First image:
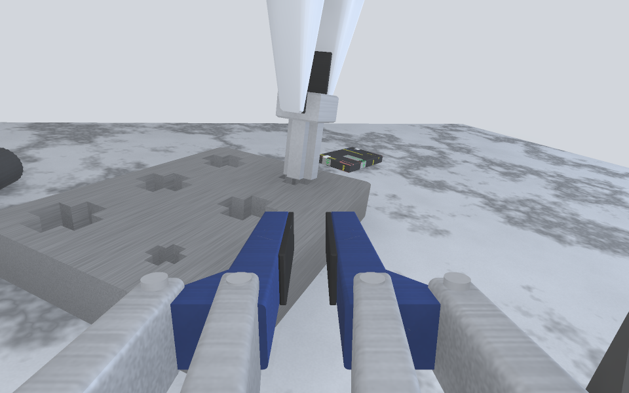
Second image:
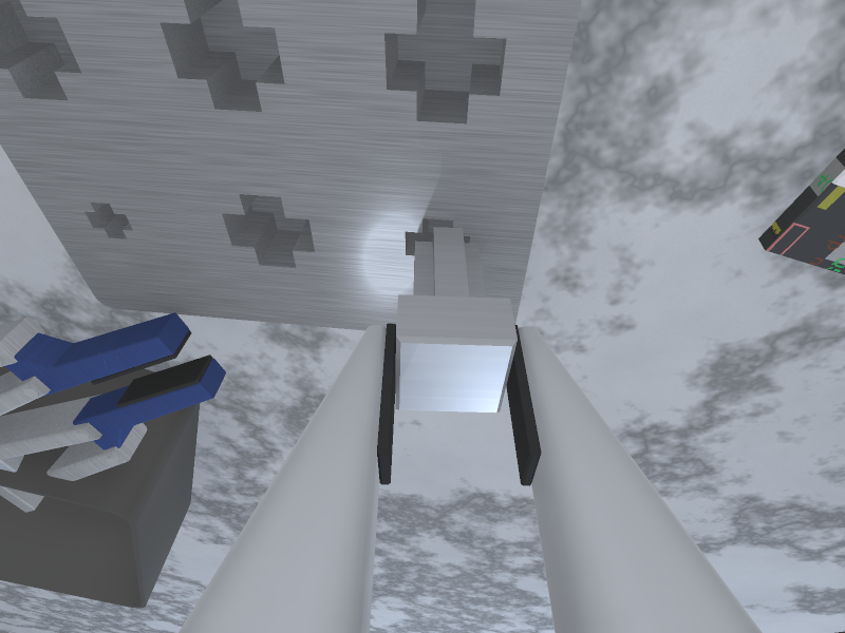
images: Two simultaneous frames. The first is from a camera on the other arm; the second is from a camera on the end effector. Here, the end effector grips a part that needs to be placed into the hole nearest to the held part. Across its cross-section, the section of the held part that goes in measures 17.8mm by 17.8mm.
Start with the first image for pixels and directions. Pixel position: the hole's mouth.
[295, 179]
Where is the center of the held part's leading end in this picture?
[300, 176]
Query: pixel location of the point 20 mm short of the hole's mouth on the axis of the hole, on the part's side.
[299, 145]
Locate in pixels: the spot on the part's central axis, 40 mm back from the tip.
[308, 105]
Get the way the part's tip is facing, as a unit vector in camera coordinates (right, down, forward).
[-0.12, 0.95, 0.28]
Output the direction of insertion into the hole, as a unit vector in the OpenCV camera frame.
[-0.11, 0.92, 0.38]
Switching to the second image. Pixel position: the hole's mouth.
[437, 245]
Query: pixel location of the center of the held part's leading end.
[445, 252]
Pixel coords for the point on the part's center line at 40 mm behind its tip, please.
[451, 357]
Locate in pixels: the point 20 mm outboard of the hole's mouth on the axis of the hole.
[430, 293]
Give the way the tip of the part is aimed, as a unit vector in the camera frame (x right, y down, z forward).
[0.00, -0.69, 0.72]
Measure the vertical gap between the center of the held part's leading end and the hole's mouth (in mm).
1.2 mm
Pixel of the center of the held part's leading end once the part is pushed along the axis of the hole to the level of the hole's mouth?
[446, 250]
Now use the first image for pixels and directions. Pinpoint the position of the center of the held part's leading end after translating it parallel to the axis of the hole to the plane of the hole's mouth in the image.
[299, 178]
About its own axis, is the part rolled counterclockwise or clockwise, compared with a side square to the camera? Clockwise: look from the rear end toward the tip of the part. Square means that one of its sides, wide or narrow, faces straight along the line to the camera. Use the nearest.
clockwise
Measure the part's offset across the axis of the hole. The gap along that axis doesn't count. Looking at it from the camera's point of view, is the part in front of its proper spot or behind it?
behind
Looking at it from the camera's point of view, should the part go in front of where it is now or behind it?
front
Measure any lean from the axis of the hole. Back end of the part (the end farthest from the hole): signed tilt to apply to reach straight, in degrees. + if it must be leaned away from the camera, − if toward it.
-6.4°
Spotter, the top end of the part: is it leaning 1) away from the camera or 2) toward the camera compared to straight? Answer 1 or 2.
1
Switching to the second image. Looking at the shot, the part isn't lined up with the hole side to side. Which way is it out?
Right
